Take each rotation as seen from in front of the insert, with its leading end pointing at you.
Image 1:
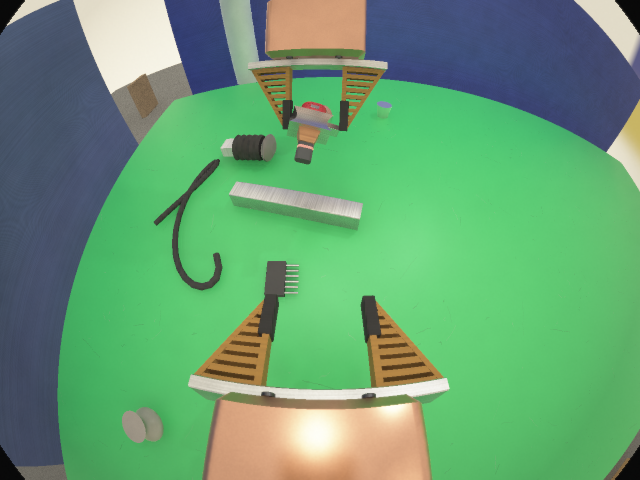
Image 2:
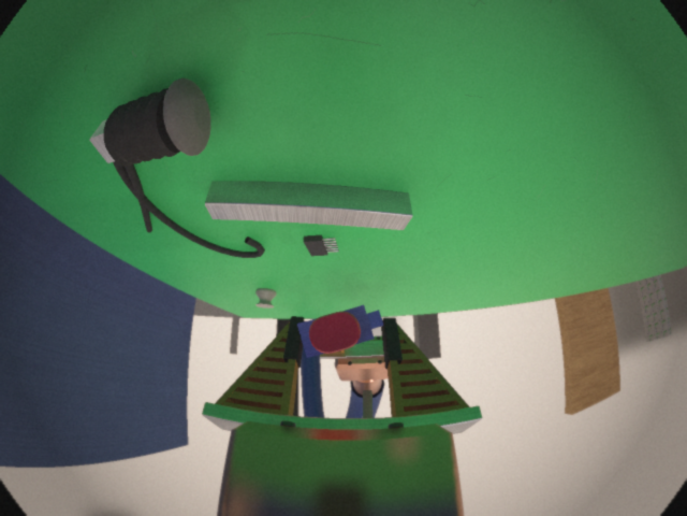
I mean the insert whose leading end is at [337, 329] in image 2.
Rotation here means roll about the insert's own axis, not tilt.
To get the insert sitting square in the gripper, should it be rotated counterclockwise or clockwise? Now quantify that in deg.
17 degrees counterclockwise
